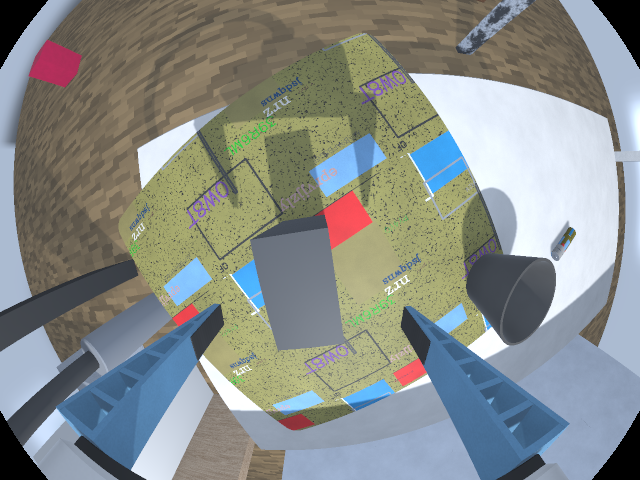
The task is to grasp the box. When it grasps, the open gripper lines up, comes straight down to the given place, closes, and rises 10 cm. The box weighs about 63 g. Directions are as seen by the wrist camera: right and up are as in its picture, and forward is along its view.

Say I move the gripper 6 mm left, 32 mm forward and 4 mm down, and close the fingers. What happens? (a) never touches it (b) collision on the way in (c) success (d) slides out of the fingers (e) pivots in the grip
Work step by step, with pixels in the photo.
Open fingertips: [233, 306] and [379, 308]
Their height above the table: 60 mm
Way in: clear.
The fingers overlap it by 39 mm from their tips.
Width at the pads: 39 mm
Once gripped, the pads press on it head-on.
Weight: about 63 g
Center of mass: [305, 268], 30 mm horizontally from the middle of where it's gripped
The pads can hold that.
Answer: c
